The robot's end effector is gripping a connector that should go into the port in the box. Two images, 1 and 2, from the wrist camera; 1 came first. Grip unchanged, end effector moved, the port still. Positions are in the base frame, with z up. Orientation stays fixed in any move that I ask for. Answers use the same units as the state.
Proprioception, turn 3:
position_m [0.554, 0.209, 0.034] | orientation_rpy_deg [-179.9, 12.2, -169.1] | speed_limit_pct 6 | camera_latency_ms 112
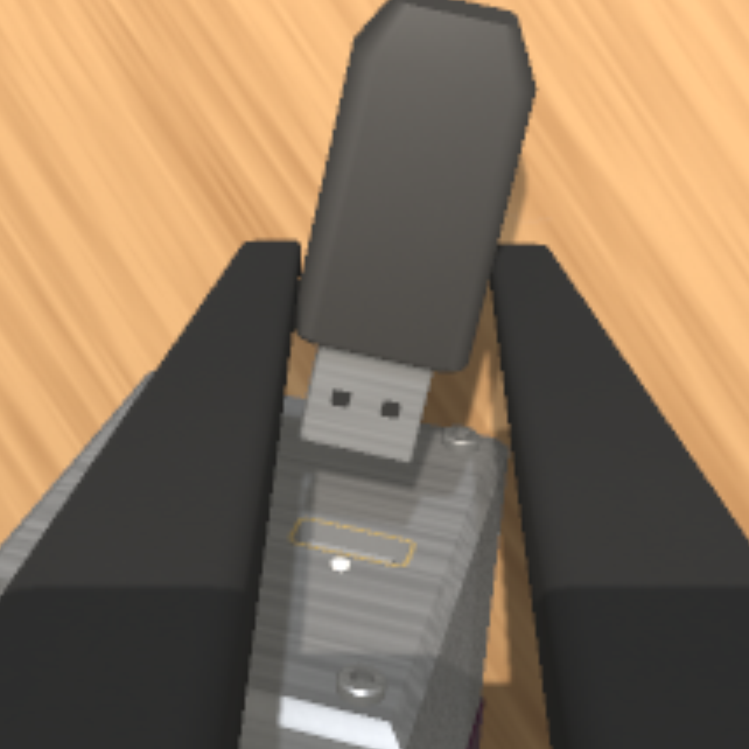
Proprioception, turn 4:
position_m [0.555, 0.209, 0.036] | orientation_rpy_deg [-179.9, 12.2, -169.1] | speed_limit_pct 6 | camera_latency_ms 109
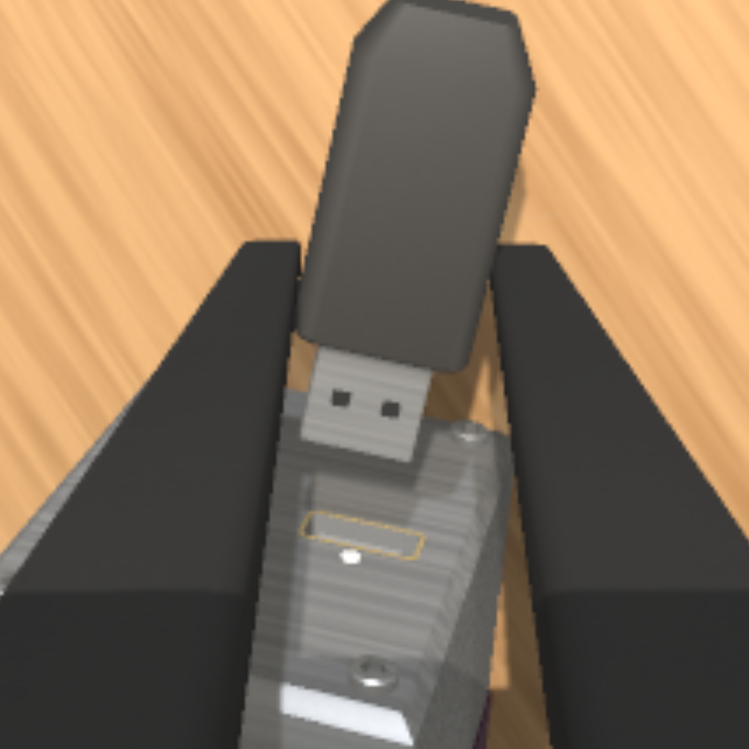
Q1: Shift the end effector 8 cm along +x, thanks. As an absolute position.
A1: [0.635, 0.209, 0.036]
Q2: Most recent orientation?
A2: [-179.9, 12.2, -169.1]
